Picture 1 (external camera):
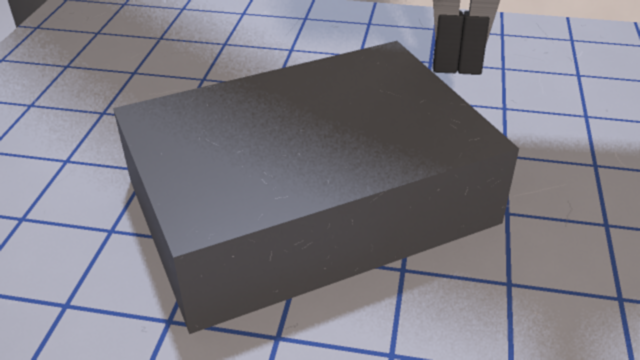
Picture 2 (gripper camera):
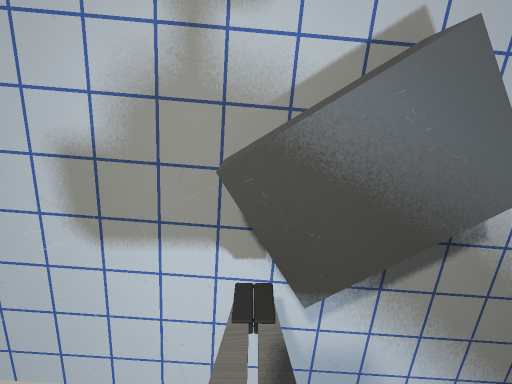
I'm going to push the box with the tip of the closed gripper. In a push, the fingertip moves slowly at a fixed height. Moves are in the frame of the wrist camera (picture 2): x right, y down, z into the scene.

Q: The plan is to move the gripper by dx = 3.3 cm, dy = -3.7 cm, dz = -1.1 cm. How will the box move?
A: It slides along with almost no turn.
